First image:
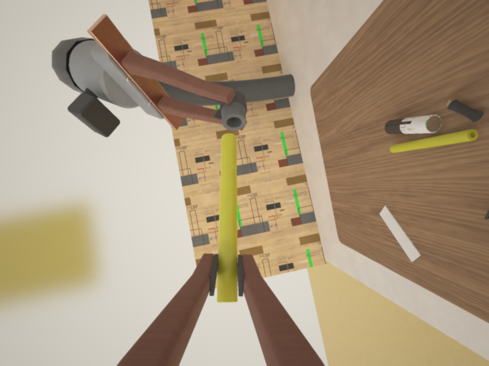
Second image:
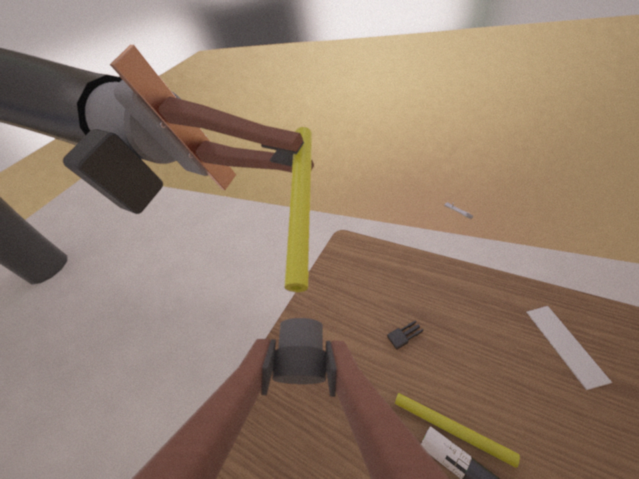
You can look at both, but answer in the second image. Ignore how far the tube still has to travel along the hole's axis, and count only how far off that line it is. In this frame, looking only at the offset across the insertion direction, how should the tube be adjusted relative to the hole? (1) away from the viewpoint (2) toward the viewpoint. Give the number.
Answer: 1

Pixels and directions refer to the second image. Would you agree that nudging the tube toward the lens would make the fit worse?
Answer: Yes

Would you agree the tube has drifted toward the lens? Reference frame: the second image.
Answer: Yes

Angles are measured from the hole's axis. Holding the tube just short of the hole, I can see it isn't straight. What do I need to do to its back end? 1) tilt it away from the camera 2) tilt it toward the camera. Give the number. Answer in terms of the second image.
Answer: 1

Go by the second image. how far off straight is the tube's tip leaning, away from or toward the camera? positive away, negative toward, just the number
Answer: +2°

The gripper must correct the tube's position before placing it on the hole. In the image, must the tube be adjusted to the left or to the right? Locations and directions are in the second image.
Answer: To the right
